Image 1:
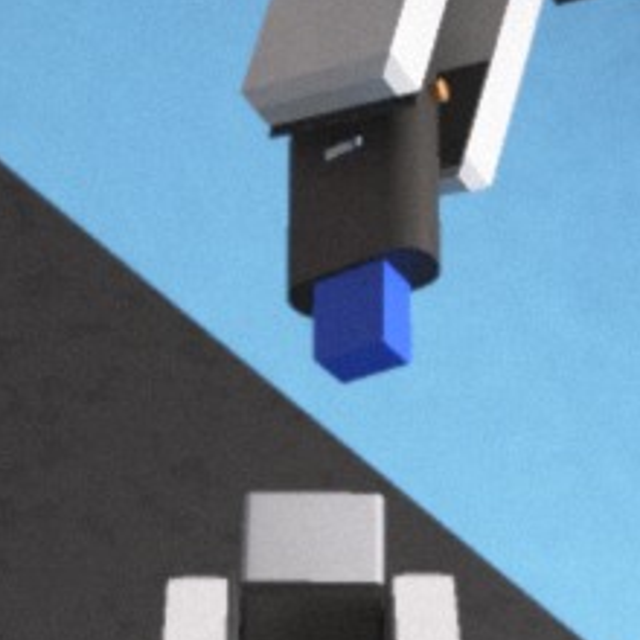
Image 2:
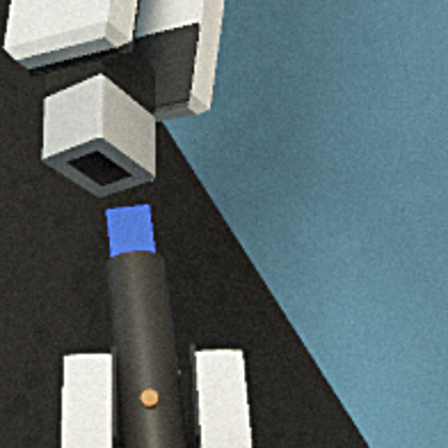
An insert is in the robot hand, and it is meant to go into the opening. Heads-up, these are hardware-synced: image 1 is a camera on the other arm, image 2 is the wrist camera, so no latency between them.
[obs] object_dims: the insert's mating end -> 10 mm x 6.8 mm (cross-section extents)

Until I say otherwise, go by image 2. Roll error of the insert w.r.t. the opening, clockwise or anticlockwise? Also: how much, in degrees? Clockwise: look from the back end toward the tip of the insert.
32° clockwise
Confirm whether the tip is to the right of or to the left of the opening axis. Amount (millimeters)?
5.2 mm right
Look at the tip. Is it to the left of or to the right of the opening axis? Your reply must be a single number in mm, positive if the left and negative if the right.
-5.2
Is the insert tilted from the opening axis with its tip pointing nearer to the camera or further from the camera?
Further
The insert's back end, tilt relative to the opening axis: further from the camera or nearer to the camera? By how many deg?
5° nearer
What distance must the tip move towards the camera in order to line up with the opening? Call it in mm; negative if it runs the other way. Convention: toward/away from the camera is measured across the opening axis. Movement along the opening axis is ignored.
-11.4
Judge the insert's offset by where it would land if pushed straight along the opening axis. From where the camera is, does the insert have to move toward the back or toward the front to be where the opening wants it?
back
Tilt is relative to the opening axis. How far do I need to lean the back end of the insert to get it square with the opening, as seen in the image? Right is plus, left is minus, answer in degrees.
-6°
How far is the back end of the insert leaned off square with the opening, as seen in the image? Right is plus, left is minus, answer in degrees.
6°
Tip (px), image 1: [362, 363]
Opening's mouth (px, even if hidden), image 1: [313, 521]
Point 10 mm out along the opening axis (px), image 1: [314, 454]
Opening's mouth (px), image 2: [99, 169]
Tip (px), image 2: [129, 222]
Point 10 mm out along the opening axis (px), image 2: [98, 220]
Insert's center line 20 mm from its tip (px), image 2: [143, 335]
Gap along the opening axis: 15.9 mm
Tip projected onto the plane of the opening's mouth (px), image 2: [130, 135]
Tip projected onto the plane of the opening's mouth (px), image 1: [362, 474]
